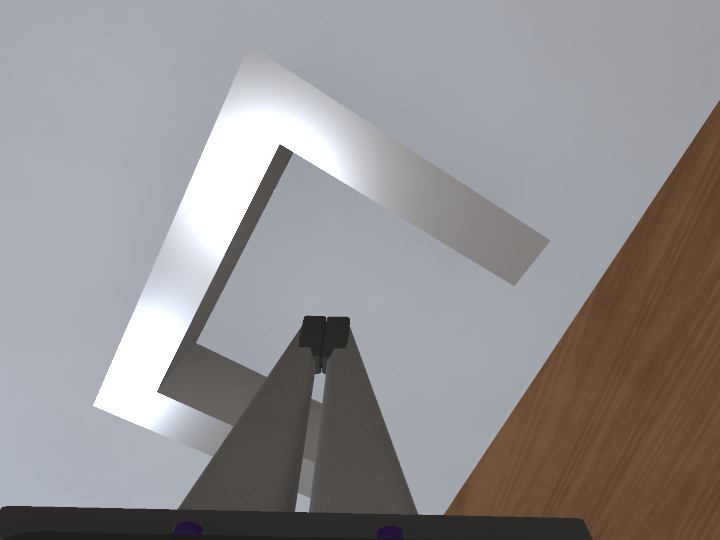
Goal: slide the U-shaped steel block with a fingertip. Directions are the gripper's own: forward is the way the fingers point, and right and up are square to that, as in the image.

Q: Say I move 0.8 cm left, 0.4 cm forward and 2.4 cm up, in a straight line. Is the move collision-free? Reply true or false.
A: true

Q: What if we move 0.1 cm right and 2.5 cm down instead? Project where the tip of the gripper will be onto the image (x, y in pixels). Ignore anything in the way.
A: [330, 374]

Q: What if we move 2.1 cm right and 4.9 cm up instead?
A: [396, 192]
